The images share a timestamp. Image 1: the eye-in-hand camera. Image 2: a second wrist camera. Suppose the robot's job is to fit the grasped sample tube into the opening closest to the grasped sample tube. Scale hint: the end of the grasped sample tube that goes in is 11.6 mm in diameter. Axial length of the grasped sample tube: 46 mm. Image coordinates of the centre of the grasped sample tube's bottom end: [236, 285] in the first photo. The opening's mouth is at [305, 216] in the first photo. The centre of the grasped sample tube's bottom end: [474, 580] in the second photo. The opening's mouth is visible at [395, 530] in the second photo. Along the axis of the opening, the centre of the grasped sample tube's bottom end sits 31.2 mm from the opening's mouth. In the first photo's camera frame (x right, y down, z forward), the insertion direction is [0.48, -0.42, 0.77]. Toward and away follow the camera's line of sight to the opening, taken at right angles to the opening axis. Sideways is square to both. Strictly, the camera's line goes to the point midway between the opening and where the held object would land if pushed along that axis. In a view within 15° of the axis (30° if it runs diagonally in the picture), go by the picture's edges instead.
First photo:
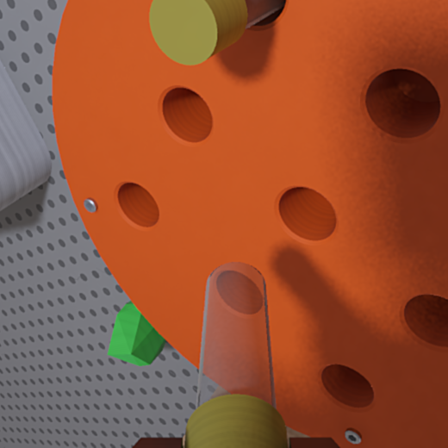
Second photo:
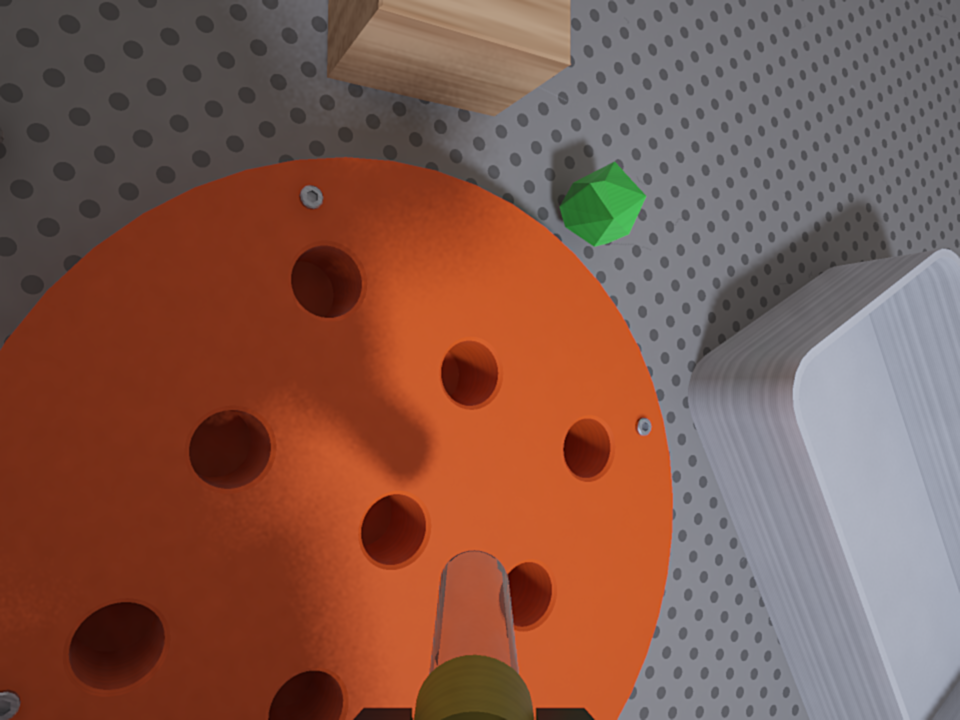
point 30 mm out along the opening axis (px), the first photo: [245, 295]
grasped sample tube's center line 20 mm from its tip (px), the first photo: [236, 356]
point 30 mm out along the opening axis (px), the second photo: [463, 561]
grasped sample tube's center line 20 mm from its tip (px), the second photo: [474, 641]
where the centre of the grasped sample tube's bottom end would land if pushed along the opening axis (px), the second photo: [401, 544]
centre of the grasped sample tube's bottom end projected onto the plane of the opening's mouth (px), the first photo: [300, 203]

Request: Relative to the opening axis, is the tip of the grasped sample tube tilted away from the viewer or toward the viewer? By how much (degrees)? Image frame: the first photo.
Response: 22° away

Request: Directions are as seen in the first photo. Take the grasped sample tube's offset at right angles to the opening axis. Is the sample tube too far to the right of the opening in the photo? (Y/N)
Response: N

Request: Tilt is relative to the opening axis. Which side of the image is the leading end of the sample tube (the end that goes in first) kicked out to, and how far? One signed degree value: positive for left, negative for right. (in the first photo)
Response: 21°

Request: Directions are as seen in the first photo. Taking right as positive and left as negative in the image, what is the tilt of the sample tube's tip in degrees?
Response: -21°

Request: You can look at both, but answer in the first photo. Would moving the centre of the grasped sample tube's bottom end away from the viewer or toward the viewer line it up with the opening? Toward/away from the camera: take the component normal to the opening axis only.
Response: away

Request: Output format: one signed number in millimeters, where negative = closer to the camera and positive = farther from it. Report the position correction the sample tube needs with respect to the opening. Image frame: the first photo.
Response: 2.1

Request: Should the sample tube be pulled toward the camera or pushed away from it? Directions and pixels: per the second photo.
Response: pulled

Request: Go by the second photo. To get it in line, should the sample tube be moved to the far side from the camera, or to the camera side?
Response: To the camera side, 2.7 mm.
